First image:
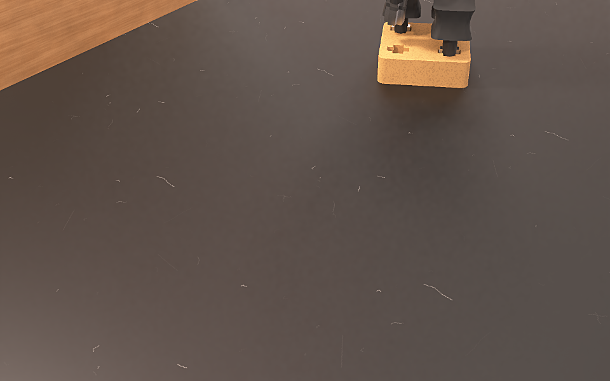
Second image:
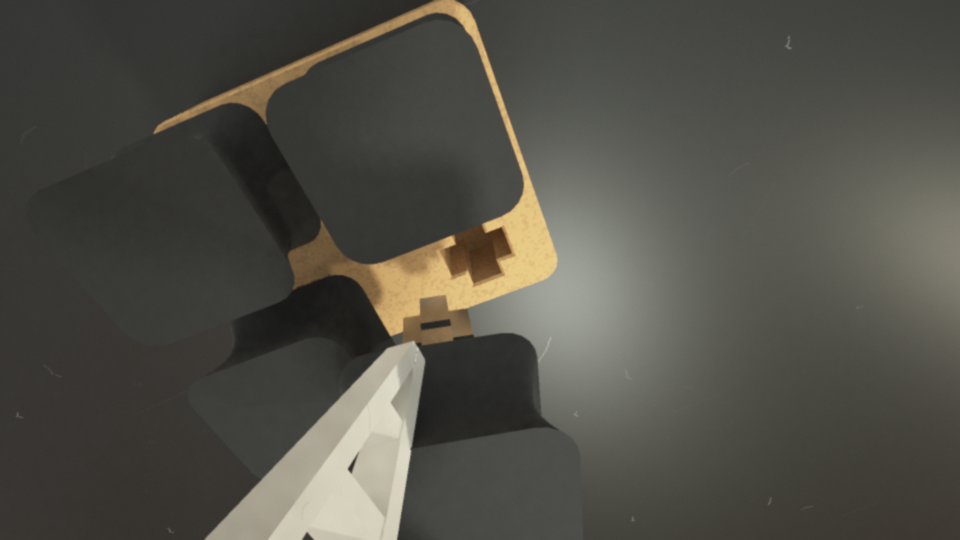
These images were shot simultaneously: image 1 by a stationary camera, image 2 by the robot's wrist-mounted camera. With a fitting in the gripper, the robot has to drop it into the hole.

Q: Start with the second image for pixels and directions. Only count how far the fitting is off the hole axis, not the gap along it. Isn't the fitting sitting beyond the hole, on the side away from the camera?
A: Yes

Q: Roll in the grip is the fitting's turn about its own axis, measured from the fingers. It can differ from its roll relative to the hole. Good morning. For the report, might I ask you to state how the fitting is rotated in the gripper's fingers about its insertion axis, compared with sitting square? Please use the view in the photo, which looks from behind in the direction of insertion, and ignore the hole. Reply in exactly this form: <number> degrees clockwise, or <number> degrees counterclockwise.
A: 15.9 degrees clockwise

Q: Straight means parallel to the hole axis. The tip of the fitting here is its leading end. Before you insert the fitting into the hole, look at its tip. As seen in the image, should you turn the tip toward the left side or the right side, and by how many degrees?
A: The right side, 3.1 degrees

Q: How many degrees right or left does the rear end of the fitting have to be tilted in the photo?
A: 3.1° left.

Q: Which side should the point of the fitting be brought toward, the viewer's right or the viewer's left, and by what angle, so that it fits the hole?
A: The viewer's right, 3.1°

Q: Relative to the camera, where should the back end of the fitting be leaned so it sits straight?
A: Away from the camera

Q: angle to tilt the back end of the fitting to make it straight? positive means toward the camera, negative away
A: -6.3°

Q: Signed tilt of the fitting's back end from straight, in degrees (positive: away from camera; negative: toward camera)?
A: -6.3°

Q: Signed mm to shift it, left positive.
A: -11.8 mm

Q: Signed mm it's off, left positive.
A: 11.8 mm

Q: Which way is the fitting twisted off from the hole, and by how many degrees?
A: Clockwise, 15.7°
